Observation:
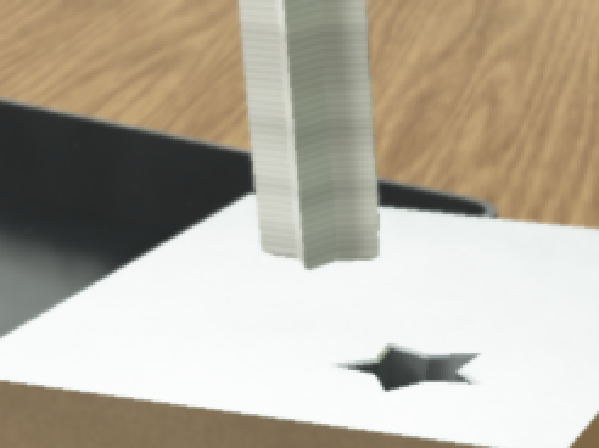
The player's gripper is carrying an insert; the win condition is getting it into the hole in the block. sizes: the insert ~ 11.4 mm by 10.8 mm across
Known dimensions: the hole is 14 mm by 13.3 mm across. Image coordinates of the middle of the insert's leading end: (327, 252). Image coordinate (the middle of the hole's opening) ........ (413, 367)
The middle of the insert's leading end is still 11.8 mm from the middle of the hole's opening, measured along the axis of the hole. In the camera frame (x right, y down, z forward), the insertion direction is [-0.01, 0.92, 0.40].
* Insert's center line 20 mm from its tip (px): (310, 31)
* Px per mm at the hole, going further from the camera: 3.3
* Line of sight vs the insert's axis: 71 degrees
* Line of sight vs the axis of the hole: 72 degrees
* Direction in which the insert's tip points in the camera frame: [0.07, 0.88, 0.46]
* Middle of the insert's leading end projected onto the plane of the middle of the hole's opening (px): (325, 377)
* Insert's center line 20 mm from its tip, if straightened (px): (329, 27)

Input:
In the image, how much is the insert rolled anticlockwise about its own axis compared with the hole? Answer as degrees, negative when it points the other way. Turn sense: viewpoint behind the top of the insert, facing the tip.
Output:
2

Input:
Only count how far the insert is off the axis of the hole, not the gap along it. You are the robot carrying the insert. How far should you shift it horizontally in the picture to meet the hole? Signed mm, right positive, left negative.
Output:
+8.1 mm

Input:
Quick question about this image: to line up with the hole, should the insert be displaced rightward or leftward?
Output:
It should be displaced rightward.

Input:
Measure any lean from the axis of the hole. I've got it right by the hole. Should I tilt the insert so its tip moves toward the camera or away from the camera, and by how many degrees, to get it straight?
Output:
Tip toward the camera, 4°

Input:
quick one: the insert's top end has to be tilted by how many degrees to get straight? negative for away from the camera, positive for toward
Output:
-4°

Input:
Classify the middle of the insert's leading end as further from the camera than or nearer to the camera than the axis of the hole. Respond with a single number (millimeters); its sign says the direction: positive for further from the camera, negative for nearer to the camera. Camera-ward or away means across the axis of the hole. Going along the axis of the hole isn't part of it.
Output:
-3.5
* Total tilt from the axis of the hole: 6 degrees
